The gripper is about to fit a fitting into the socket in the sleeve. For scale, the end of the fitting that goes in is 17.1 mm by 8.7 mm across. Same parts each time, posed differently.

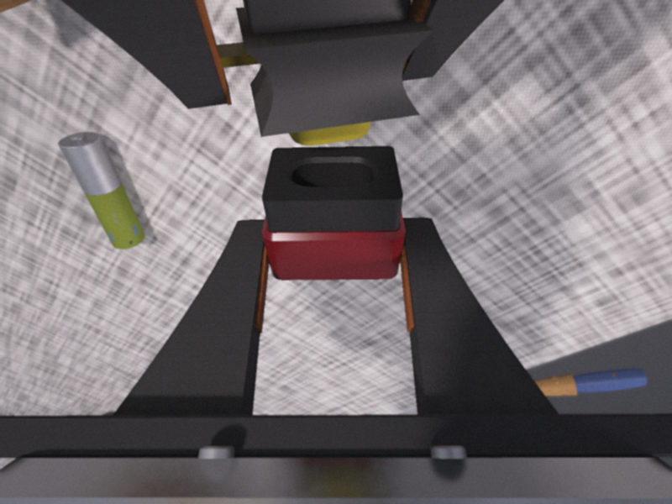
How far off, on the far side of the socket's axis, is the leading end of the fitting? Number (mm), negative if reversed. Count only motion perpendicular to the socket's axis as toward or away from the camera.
+6
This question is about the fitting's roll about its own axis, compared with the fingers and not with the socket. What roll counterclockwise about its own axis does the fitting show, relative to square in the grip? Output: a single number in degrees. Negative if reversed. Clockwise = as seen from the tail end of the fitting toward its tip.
0
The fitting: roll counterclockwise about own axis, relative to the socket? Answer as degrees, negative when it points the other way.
+14
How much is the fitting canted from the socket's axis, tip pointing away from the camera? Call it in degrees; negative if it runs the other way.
0
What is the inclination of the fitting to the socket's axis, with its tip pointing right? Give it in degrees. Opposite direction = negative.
0
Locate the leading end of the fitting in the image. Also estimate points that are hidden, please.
(329, 132)
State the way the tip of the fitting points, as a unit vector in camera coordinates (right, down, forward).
[0.02, 0.68, 0.74]

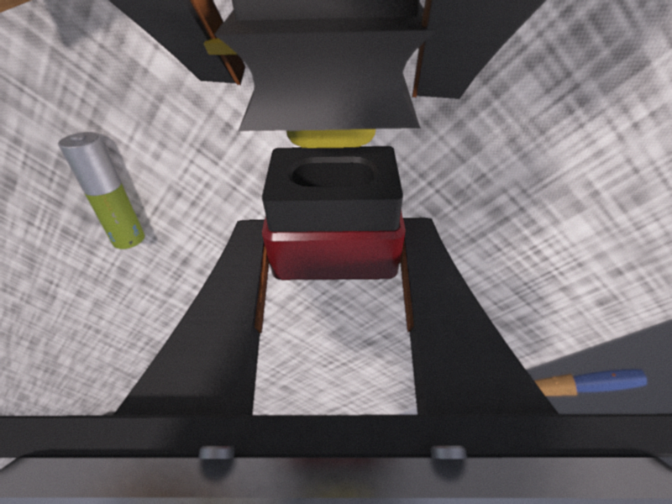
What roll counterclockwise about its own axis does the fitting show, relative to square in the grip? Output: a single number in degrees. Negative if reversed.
+12
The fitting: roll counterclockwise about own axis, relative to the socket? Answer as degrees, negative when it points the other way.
0
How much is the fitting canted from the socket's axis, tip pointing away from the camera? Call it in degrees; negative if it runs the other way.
0
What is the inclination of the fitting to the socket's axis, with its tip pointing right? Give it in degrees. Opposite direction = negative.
0
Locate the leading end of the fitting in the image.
(331, 135)
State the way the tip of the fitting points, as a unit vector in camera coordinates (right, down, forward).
[0.02, 0.68, 0.73]

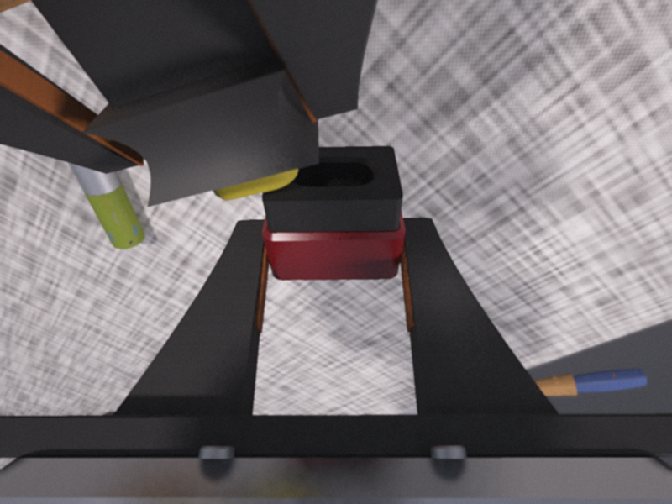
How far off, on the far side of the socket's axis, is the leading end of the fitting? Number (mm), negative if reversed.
-5
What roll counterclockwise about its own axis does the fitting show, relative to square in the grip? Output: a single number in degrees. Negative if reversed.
+2
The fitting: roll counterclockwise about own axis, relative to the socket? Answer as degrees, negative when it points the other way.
+2
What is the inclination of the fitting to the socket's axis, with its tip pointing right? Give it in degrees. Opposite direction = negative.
+14
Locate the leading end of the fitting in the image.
(257, 180)
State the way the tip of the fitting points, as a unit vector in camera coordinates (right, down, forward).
[0.26, 0.66, 0.71]

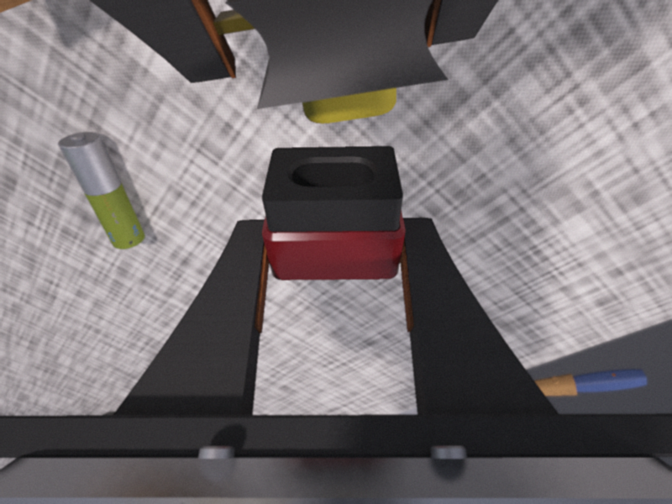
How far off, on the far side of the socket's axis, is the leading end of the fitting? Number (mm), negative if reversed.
+1
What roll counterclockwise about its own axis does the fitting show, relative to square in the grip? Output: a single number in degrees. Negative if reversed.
0
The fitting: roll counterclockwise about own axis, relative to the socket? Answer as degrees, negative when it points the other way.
+3
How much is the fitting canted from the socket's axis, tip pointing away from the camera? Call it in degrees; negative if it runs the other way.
-1
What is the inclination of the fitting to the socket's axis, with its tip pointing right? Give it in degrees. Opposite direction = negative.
+6
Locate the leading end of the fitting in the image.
(350, 109)
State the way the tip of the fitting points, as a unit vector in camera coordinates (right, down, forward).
[0.13, 0.69, 0.71]

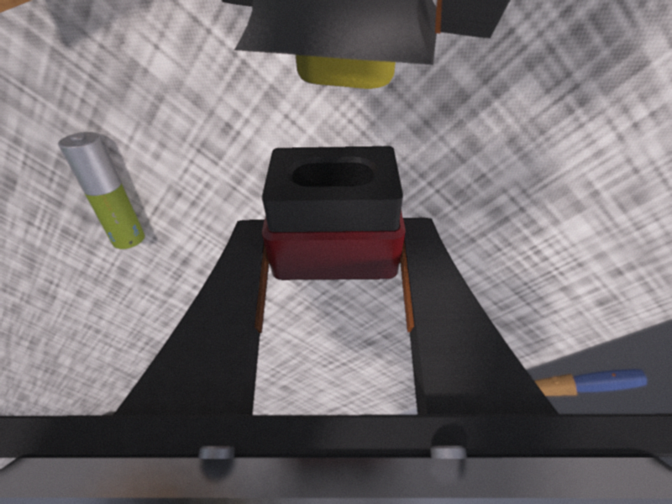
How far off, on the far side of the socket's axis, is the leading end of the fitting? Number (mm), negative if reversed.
+2
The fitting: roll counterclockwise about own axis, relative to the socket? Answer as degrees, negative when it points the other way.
-13
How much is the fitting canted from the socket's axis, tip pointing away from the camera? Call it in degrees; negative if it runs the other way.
+2
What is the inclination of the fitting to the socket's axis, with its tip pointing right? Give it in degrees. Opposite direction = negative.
0
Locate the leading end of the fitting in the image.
(345, 76)
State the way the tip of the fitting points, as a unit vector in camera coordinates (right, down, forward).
[0.02, 0.65, 0.76]

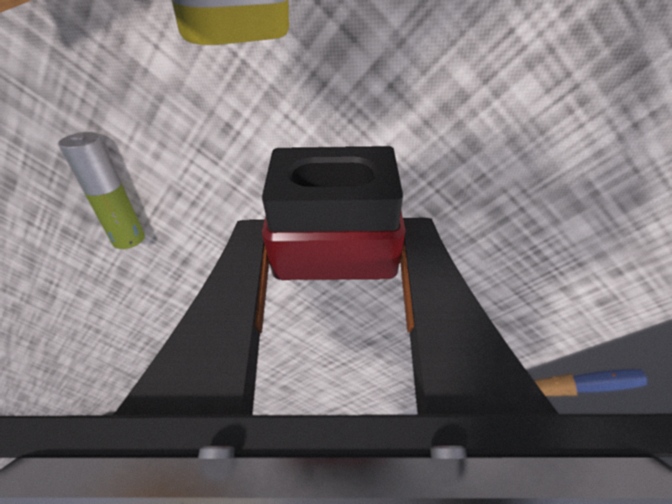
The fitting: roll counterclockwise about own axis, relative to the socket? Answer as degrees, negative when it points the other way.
+31
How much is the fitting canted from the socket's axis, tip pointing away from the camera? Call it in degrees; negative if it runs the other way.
0
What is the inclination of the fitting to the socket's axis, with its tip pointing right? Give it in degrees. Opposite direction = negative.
-5
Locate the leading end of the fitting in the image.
(236, 33)
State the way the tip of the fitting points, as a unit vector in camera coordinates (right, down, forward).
[-0.07, 0.69, 0.72]

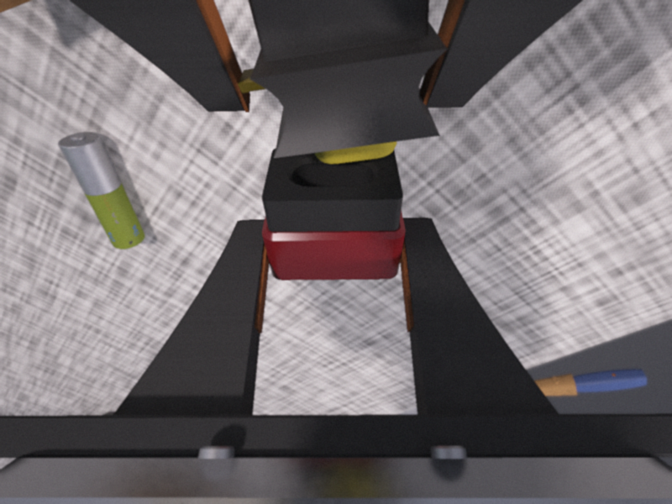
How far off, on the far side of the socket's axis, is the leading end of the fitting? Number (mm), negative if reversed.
+3
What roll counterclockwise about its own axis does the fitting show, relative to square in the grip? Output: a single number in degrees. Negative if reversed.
+1
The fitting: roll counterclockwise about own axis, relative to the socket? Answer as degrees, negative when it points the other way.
+1
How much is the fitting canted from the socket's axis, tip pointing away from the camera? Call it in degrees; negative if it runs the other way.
0
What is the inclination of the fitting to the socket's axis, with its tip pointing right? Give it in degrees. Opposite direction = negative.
+7
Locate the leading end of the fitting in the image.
(355, 149)
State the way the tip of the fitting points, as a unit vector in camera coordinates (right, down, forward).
[0.14, 0.68, 0.72]

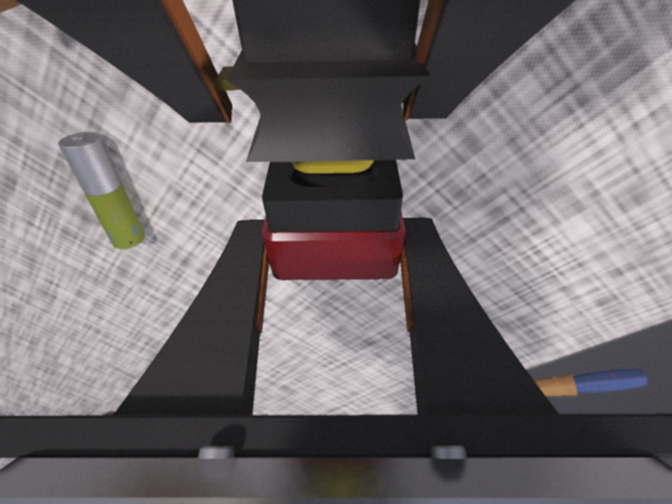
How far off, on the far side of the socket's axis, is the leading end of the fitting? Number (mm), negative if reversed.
0
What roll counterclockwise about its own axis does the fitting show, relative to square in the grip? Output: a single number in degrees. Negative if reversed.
0
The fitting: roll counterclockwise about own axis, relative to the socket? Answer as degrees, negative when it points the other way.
0
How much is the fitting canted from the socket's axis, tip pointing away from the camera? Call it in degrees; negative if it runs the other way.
0
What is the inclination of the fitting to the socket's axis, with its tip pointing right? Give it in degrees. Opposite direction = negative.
0
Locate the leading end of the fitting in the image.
(332, 161)
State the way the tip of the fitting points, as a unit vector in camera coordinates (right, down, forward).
[0.02, 0.68, 0.73]
